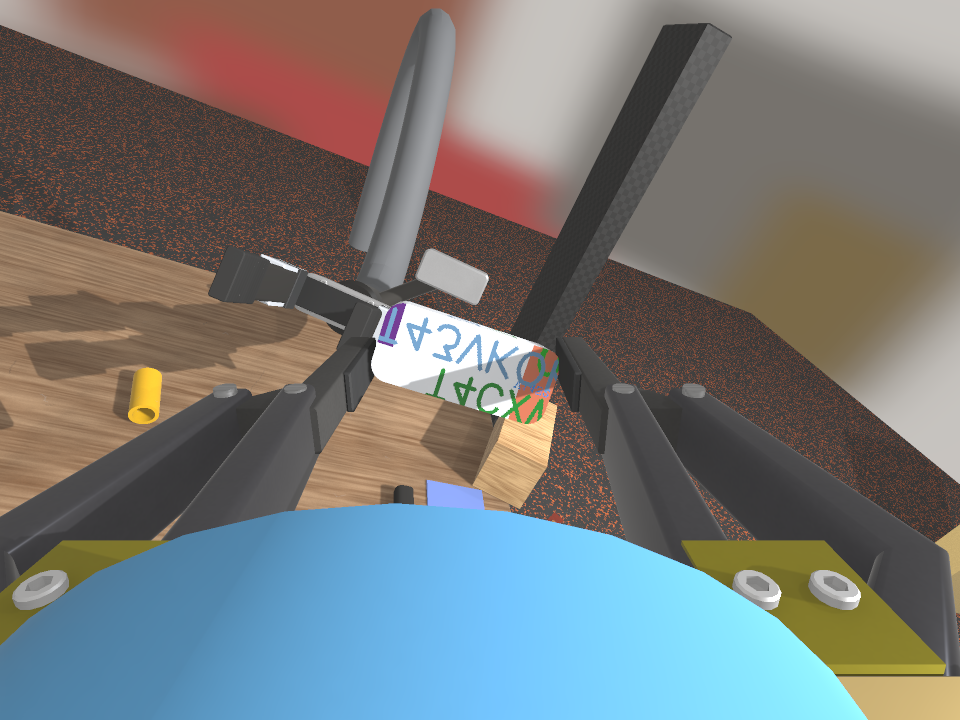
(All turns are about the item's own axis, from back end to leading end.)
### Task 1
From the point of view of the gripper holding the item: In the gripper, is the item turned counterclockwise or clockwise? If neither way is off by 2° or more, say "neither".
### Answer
clockwise

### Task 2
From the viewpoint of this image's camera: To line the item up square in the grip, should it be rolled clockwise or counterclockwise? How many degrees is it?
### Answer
counterclockwise, 19°

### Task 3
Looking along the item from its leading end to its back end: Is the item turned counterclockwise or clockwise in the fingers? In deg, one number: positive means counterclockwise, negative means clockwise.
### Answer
+19
